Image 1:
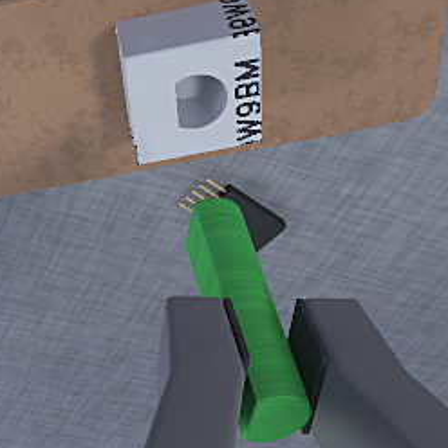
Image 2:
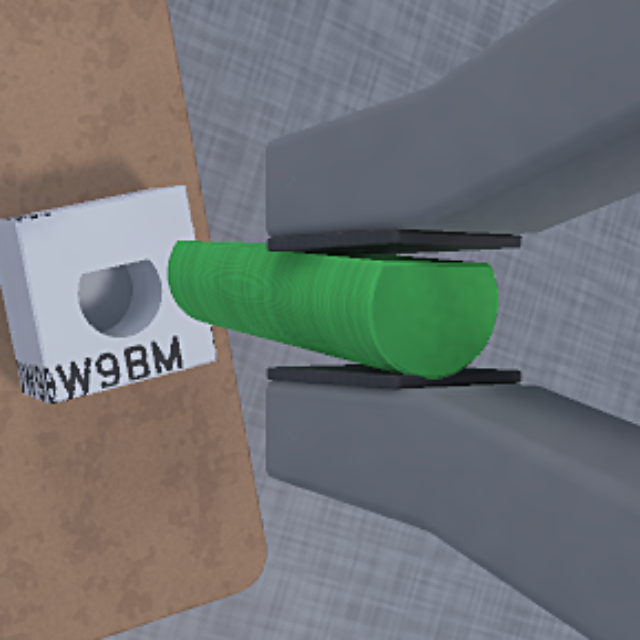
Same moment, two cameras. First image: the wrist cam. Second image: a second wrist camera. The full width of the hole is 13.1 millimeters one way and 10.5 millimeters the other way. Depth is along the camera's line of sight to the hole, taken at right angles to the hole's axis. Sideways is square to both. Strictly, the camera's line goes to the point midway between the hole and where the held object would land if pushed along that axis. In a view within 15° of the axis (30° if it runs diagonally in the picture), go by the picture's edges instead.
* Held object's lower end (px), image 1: (207, 221)
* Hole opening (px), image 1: (195, 102)
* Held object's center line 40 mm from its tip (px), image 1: (263, 395)
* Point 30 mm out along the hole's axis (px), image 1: (224, 193)
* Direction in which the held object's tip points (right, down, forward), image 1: [-0.10, -0.77, 0.63]
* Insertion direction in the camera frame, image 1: [-0.05, -0.74, 0.67]
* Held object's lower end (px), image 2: (215, 271)
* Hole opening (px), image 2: (120, 292)
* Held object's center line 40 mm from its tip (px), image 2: (402, 300)
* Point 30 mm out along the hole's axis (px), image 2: (212, 300)
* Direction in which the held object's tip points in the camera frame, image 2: [-0.30, -0.09, 0.95]
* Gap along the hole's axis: 35.2 mm
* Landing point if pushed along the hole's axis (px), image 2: (106, 267)
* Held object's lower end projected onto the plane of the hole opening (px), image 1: (177, 111)
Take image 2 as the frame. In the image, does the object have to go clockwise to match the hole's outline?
No.
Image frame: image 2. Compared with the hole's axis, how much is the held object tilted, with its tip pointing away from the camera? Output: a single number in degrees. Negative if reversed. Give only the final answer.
3
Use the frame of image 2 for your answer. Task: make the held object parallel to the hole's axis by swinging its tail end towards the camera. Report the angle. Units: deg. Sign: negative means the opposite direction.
-3
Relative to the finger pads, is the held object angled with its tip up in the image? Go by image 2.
Yes
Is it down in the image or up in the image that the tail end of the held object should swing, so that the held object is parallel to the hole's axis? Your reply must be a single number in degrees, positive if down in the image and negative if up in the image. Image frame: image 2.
-3
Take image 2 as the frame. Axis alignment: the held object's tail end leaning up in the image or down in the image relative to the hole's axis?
Down
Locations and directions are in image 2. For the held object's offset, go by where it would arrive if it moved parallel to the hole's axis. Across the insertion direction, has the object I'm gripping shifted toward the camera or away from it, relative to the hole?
It has shifted toward the camera.
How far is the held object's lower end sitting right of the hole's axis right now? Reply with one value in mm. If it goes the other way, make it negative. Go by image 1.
-4.2
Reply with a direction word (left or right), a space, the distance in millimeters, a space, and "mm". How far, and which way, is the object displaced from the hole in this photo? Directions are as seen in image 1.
left 4.2 mm
